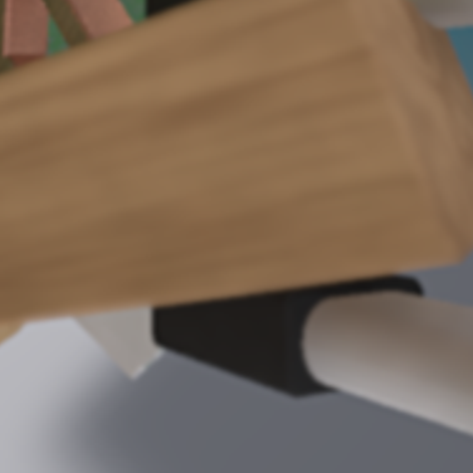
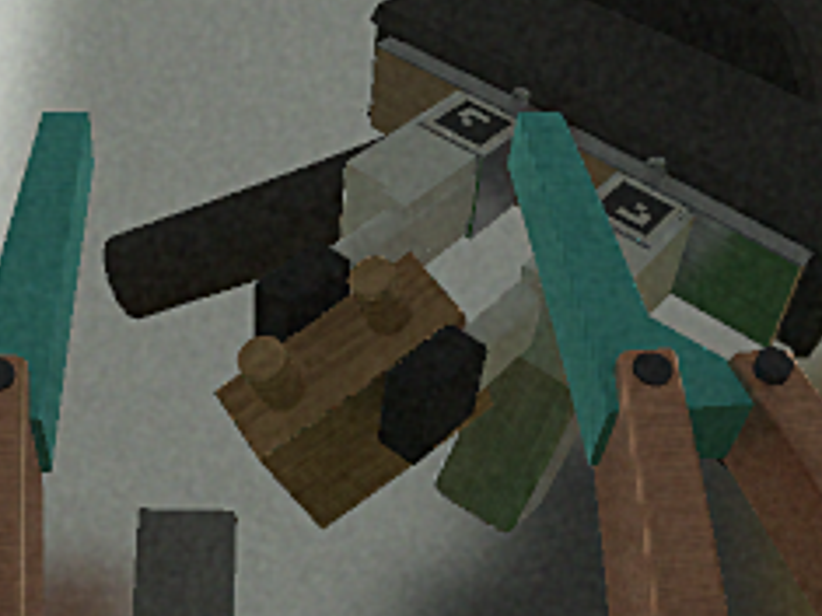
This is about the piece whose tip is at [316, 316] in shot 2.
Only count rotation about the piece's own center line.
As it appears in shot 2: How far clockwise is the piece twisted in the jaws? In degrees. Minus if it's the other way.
+16.2
